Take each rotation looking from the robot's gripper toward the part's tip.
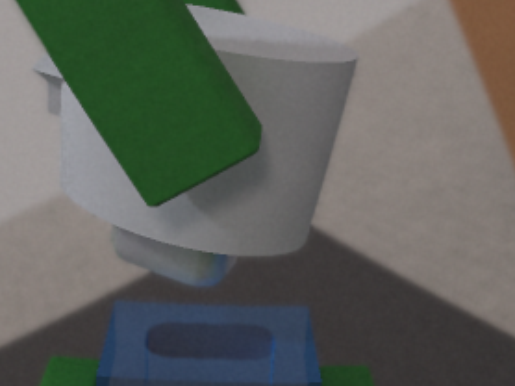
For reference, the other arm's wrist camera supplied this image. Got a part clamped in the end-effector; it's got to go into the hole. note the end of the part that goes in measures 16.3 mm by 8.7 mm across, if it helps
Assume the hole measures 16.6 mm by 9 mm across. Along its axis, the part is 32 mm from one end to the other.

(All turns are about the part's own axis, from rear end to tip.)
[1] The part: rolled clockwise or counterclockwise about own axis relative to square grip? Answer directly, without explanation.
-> clockwise
